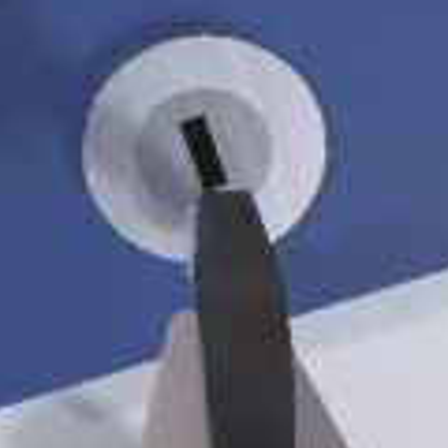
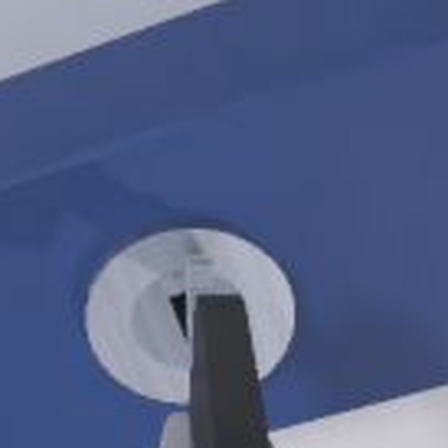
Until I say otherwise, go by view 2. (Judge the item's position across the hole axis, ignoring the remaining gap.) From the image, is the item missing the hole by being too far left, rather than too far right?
No
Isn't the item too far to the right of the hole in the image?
Yes
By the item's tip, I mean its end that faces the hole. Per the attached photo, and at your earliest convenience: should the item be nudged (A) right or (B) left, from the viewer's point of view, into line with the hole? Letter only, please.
B
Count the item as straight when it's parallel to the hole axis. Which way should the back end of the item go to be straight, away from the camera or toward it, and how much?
Toward the camera, 4 degrees.
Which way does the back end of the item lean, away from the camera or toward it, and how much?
Away from the camera, 4 degrees.
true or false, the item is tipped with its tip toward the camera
true
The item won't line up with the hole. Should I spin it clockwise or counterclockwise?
Spin it 20° counterclockwise.
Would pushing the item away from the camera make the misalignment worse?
No
